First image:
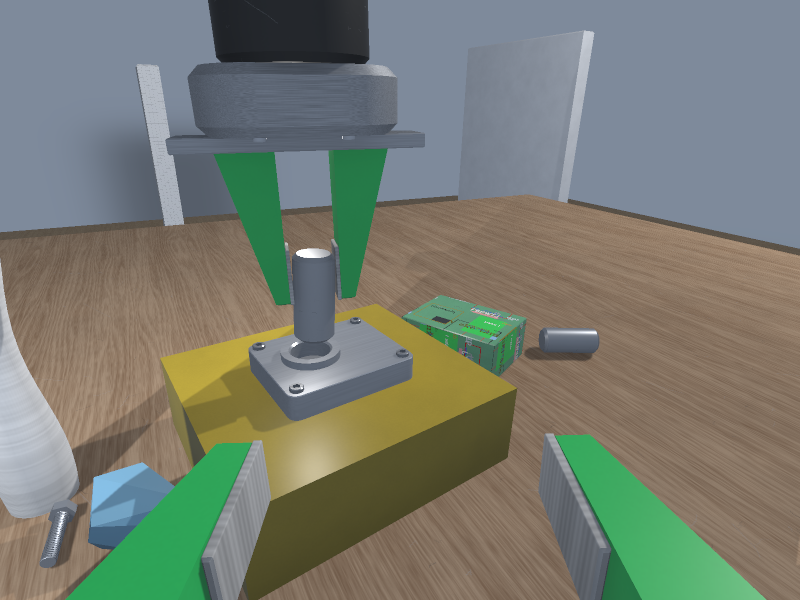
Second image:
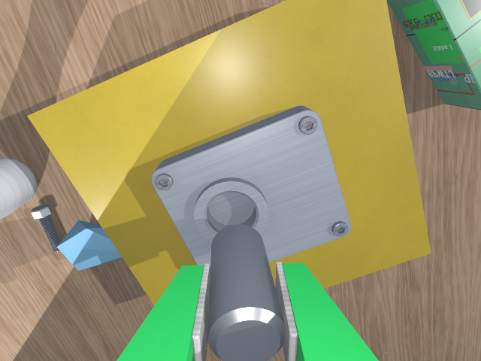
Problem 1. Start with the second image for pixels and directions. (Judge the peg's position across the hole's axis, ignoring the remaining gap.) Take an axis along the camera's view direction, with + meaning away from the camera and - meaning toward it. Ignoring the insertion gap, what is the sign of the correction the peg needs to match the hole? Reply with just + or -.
-

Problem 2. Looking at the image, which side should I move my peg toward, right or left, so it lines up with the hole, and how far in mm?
Left, 2.0 mm

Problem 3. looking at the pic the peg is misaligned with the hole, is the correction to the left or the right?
to the left

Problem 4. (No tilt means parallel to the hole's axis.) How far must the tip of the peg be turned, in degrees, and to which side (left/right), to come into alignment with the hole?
2 degrees, right

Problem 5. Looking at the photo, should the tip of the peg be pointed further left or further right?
It should be pointed further right.

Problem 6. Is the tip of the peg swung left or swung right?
It's swung left.
